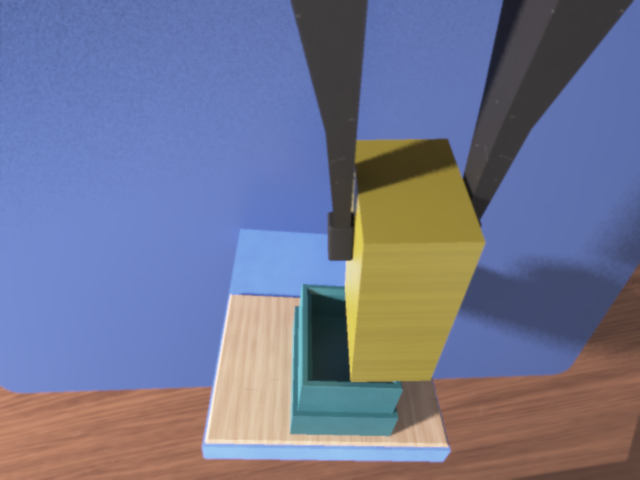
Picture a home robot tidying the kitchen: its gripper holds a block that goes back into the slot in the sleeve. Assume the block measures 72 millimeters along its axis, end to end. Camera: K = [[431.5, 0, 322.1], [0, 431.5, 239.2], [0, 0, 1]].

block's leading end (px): (384, 330)
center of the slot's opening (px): (347, 331)
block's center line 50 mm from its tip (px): (400, 242)
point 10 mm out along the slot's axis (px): (351, 315)
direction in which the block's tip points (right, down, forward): [0.01, 0.68, 0.74]
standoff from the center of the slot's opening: 11.9 mm
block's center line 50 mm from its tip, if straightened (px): (417, 230)
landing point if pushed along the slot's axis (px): (378, 348)
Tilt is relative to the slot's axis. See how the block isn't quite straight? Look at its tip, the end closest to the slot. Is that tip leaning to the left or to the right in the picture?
Right
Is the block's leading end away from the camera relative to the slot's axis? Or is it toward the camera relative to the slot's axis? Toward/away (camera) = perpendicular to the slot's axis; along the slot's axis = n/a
toward
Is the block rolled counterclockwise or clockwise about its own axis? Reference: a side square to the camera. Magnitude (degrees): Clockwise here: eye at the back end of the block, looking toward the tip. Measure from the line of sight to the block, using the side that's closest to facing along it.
counterclockwise, 15°
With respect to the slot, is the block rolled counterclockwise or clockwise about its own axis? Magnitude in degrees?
clockwise, 1°
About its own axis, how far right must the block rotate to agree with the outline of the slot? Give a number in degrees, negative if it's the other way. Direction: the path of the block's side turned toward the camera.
+1
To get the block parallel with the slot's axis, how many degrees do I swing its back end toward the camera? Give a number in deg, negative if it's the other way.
-8
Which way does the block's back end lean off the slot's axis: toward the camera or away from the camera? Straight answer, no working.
toward
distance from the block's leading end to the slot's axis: 14.1 mm
